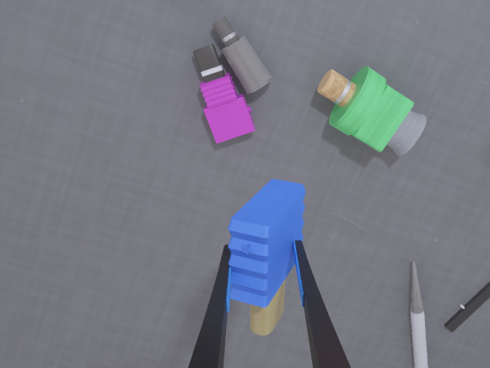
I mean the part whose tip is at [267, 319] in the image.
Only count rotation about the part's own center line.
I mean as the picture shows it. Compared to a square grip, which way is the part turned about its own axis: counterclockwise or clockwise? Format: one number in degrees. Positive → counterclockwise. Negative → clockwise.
-25
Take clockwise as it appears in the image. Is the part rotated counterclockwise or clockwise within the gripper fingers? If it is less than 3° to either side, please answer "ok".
clockwise
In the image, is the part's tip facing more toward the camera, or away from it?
away
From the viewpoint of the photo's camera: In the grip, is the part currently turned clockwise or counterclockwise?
clockwise
